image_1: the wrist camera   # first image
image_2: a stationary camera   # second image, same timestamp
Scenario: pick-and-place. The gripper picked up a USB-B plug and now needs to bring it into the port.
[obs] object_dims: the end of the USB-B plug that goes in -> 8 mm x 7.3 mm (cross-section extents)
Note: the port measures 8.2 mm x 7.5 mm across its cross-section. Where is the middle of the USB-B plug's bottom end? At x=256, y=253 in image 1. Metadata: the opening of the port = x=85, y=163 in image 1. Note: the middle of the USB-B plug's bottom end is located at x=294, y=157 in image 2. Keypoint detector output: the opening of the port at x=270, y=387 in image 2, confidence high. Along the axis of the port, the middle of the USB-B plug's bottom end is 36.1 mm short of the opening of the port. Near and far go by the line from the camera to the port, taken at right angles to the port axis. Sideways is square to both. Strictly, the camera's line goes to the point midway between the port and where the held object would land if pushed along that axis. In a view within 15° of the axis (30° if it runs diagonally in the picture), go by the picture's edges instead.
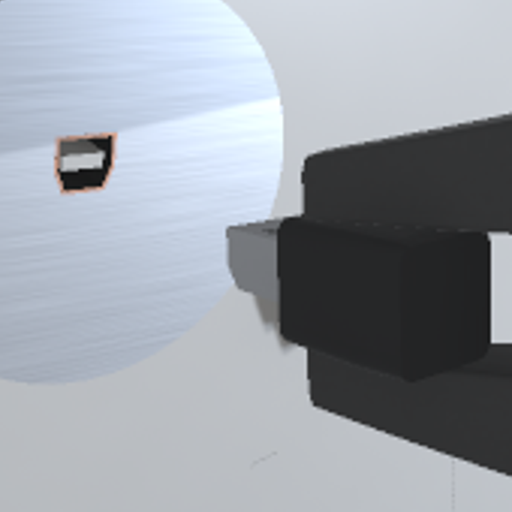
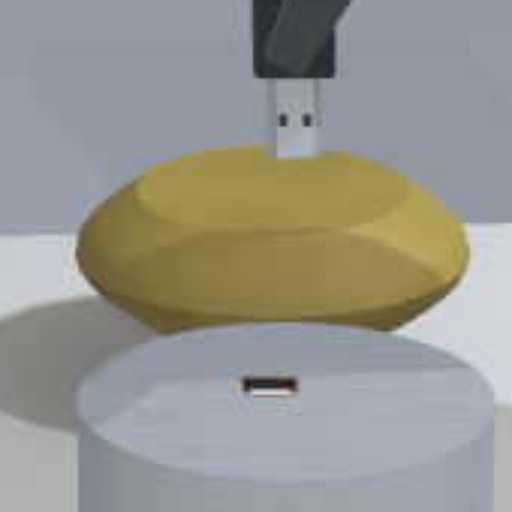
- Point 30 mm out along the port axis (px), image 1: x=198, y=254
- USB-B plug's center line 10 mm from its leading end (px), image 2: x=294, y=90
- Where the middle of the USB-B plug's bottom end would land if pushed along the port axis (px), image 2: x=292, y=381
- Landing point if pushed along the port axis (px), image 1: x=109, y=145
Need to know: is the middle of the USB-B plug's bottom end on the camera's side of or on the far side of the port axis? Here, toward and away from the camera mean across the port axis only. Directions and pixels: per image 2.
Far side
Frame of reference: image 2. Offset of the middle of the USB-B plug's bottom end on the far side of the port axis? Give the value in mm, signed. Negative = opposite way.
2.5
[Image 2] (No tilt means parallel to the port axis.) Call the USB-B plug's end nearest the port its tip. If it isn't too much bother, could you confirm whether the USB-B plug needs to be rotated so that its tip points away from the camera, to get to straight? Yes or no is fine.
Yes
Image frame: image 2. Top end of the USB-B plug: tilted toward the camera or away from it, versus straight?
Away
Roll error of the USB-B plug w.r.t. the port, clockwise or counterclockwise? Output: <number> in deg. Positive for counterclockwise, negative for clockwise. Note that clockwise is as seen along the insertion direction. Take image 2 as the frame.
0
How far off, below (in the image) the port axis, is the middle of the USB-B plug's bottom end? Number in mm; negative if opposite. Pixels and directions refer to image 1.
-4.1
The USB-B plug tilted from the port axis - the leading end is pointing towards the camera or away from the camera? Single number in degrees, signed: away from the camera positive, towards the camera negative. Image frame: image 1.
10
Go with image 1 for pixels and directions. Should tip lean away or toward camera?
toward
